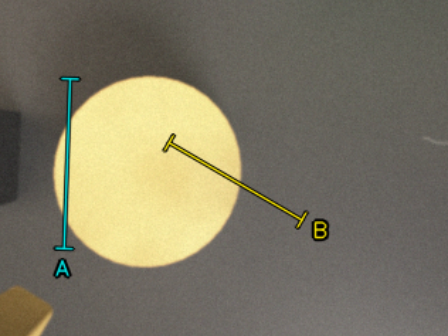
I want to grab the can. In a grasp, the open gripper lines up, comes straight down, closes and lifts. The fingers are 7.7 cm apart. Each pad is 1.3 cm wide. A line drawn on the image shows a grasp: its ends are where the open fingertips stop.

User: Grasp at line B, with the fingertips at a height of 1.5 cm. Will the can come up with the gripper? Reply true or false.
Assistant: false
